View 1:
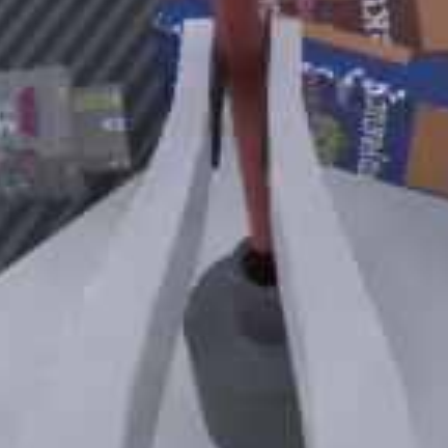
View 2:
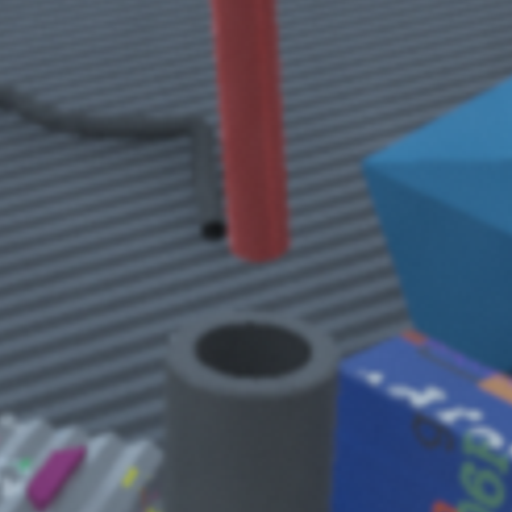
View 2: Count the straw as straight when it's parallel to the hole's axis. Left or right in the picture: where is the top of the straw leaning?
Left
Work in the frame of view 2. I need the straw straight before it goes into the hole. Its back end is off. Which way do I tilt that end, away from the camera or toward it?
Away from the camera.
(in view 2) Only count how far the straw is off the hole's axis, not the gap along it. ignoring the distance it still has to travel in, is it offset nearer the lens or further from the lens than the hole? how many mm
further from the lens, 1.5 mm
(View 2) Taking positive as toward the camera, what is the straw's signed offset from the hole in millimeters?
-1.5 mm
